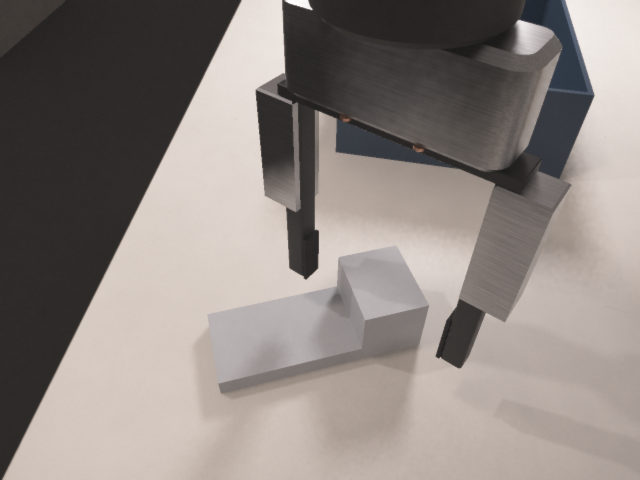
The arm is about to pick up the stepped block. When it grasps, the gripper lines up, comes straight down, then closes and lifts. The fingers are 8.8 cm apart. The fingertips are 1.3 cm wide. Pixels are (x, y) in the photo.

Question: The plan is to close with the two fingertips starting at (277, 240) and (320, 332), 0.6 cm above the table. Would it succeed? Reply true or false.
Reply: false
